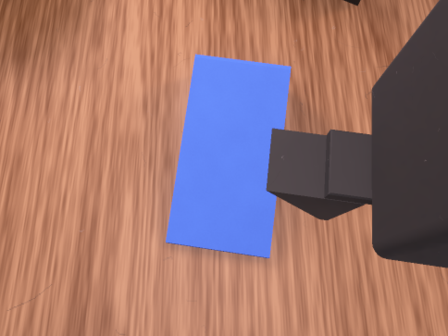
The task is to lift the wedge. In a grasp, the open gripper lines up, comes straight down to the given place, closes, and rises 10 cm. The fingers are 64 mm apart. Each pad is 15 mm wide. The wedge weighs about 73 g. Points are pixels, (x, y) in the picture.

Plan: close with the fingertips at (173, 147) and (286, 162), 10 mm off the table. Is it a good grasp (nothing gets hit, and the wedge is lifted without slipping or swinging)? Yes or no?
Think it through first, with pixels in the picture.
Way in: clear.
The fingers overlap it by 5 mm from their tips.
Width at the pads: 55 mm
Once gripped, the pads press on it head-on.
Weight: about 73 g
Center of mass: (233, 131), 15 mm horizontally from the middle of where it's gripped
The pads can hold that.
Answer: Yes
